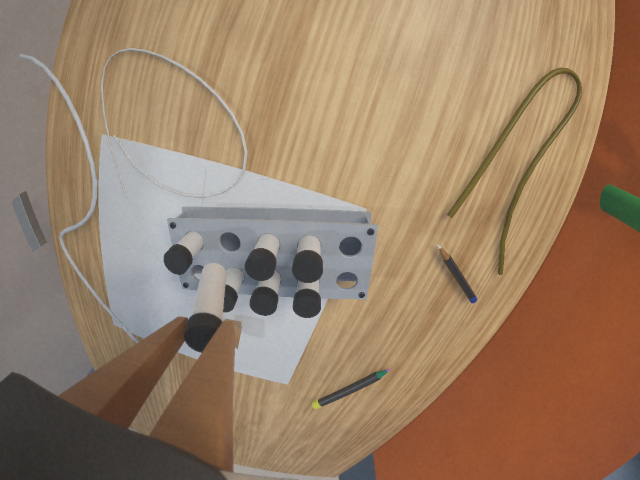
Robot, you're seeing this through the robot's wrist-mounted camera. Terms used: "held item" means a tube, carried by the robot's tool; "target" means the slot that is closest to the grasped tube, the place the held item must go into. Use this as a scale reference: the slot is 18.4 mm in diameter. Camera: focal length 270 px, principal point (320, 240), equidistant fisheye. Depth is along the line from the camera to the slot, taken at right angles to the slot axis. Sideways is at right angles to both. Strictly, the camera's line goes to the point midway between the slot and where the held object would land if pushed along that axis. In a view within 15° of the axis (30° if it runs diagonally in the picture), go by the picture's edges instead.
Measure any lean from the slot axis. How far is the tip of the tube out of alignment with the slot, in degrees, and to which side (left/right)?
11 degrees, left
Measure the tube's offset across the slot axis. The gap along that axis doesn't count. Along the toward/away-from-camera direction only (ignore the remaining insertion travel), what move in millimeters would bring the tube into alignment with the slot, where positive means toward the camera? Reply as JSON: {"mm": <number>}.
{"mm": 3}
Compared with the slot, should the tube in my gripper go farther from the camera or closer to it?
It should go closer to the camera.
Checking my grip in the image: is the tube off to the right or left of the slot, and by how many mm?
Right, 2 mm
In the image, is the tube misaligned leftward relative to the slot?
No
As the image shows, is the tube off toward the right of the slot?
Yes
